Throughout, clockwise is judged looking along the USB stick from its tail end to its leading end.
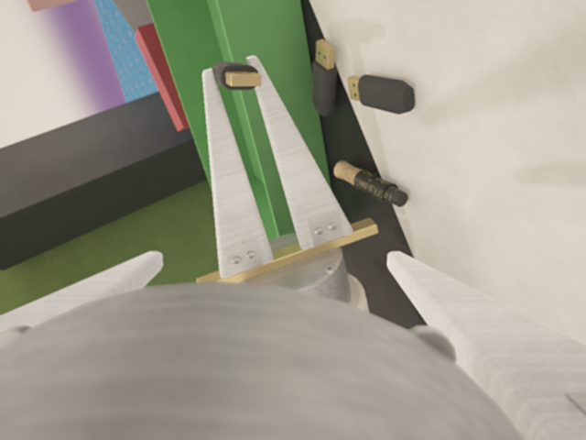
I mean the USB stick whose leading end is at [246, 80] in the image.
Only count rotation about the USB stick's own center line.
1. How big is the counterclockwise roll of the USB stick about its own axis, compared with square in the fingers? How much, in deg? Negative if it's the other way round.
17.3
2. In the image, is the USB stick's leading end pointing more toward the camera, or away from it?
Toward
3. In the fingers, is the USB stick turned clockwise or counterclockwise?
Counterclockwise
